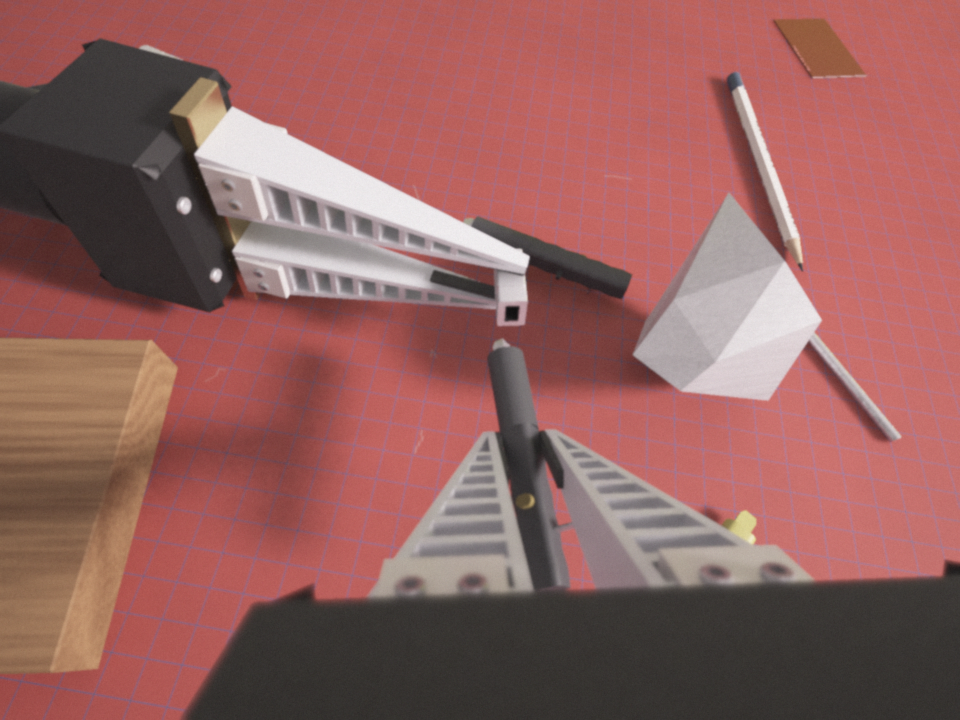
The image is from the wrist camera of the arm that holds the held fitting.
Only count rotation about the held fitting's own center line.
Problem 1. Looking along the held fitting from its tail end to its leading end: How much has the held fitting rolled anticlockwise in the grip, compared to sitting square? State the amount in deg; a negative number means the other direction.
+30.3
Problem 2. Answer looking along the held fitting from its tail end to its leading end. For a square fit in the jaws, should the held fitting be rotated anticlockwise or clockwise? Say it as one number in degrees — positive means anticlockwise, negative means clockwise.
-30.3
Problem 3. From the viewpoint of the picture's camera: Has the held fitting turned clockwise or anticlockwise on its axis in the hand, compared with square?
Anticlockwise
